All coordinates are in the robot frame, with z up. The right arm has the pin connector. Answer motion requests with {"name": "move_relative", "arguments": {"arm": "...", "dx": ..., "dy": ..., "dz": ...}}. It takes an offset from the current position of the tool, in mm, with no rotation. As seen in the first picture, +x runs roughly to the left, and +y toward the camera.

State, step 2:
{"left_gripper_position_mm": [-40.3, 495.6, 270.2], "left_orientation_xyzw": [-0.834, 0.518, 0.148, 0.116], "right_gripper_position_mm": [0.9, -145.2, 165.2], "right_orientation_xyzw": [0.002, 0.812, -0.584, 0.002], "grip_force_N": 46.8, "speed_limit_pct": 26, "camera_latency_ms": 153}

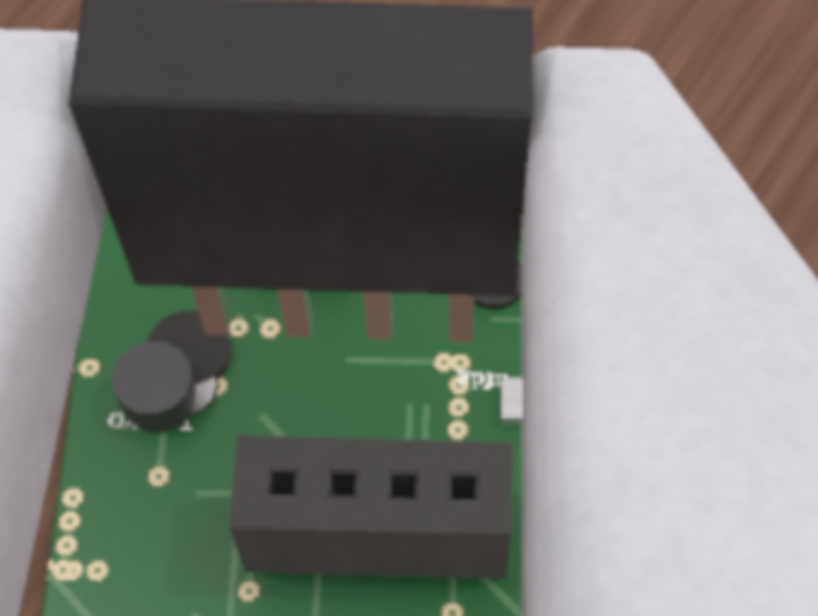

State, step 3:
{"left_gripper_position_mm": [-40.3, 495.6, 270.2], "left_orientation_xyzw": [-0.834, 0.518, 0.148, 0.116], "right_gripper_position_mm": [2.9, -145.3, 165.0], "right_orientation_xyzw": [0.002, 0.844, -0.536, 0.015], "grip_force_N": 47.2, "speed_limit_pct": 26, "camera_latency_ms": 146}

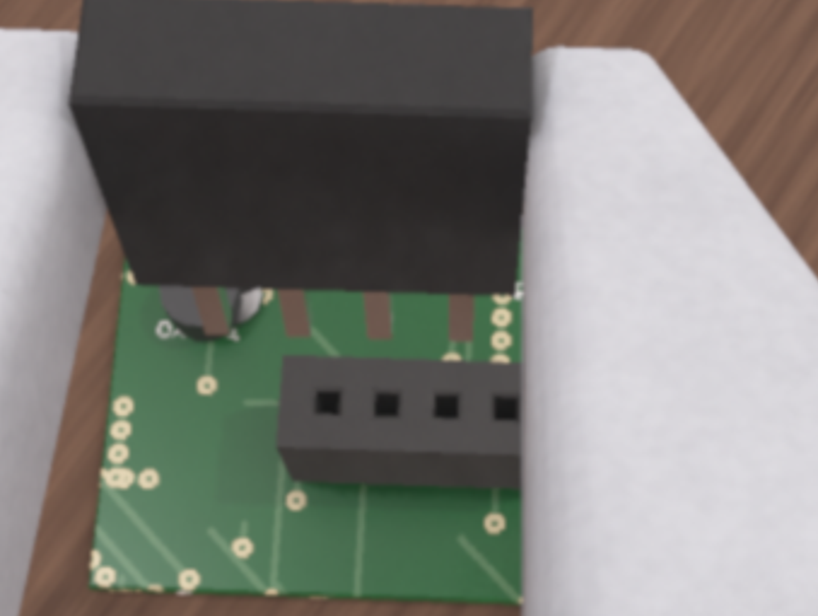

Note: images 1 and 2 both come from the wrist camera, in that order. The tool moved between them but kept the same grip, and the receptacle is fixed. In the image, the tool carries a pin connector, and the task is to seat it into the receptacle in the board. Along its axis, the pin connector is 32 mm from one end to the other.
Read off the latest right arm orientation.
[0.002, 0.844, -0.536, 0.015]
